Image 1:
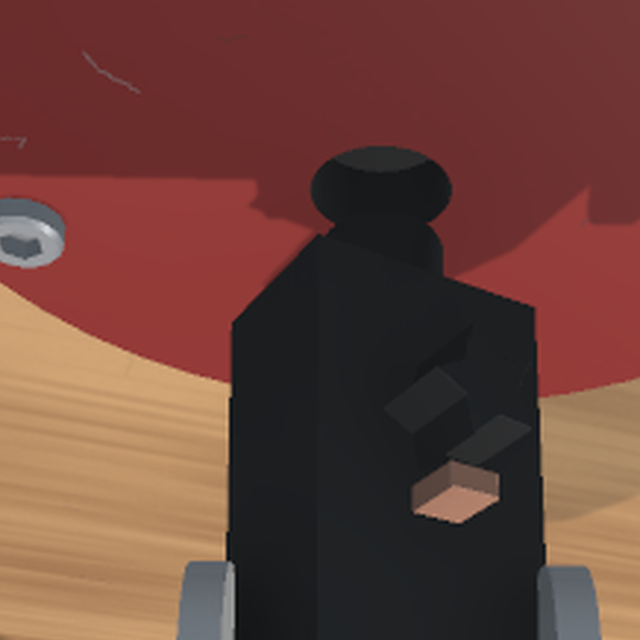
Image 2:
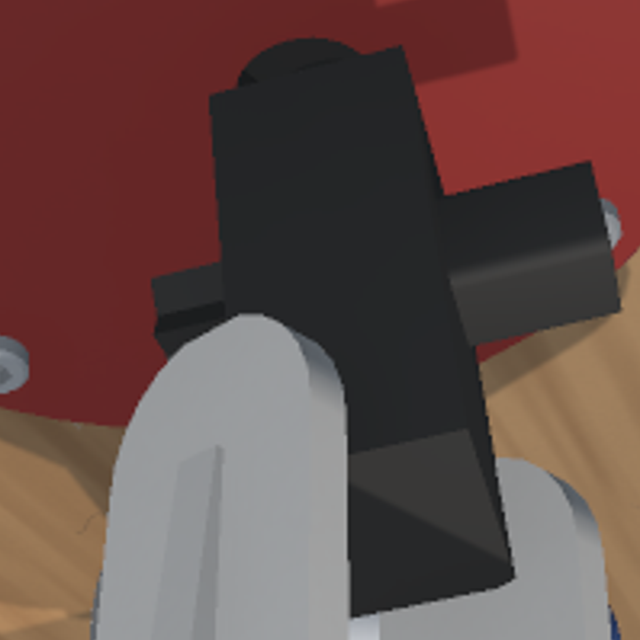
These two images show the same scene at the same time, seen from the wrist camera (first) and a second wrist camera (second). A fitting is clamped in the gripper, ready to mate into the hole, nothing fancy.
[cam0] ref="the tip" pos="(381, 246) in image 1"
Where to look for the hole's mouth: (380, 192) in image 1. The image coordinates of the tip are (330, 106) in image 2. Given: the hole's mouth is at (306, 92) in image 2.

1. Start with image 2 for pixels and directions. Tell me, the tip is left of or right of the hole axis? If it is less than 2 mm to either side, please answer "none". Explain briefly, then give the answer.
Tip at (330, 106), hole at (306, 92)
Gap along the axis ≈ 3.0 mm
Pushed straight in, it lands at (326, 75)
Its miss has a component of 22.1 px right
Scale that way ≈ 14.27 px/mm
Offset = 22.1 / 14.27 = 1.5 mm
So: none
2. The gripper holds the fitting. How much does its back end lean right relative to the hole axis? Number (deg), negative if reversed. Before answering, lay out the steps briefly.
Tip at (330, 106)
30 mm back along its center line: (377, 461)
If it were straight, that would be at (374, 468)
The difference has a component of 4.0 px right
At about 16.84 px/mm, that's 4.0 / 16.84 = 0.2 mm
Its back end leans asin(0.2 / 30) = 0° that way
So: 0
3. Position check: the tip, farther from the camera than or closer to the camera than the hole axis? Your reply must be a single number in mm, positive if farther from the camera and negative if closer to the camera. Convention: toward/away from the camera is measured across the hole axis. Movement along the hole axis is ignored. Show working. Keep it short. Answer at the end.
Image 2: tip at (330, 106), hole at (306, 92)
Image 1: tip at (381, 246), hole at (380, 192)
Let g be the gap along the axis, d the offset away from image 2's camera, and s the offset to the right in image 2
s ≈ 1.5 mm
In image 2 it looks 1.1 mm out along the axis: 0.7 g + 0.72 d - 0.01 s = 1.1
In image 1 it looks 3.7 mm out along the axis: 0.8 g - 0.39 d + 0.45 s = 3.7
Solving: g = 3.1 mm, d = -1.4 mm
So: -1.4
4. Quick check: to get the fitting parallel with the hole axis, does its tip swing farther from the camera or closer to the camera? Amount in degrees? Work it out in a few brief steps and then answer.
Tip at (330, 106)
30 mm back along its center line: (377, 461)
If it were straight, that would be at (374, 468)
The difference has a component of 6.6 px closer to the camera
At about 9.15 px/mm, that's 6.6 / 9.15 = 0.7 mm
Its back end leans asin(0.7 / 30) = 1° that way, so its tip points farther from the camera
So: closer, 1°
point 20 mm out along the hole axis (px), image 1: (379, 444)
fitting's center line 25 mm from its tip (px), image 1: (384, 570)
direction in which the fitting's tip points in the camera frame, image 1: [-0.01, -0.96, 0.29]
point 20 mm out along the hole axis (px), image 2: (331, 314)
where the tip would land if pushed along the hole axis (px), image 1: (381, 210)
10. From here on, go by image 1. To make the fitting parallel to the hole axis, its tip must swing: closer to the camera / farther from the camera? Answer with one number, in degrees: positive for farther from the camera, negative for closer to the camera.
1
